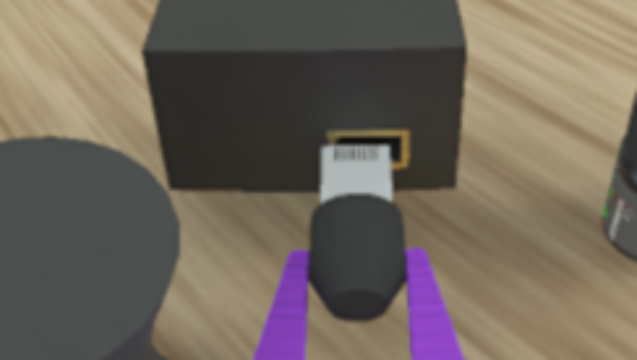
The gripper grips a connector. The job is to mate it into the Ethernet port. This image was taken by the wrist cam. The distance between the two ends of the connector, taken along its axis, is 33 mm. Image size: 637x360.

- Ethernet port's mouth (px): (368, 149)
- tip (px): (356, 158)
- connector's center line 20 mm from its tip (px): (357, 242)
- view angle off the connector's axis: 44 degrees
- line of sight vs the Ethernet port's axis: 43 degrees
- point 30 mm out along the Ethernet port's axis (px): (372, 280)
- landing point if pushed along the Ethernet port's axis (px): (356, 153)
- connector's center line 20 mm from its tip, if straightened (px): (357, 242)
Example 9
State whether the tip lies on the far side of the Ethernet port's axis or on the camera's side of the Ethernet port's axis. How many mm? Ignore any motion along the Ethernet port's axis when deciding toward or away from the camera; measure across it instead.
1 mm to the far side
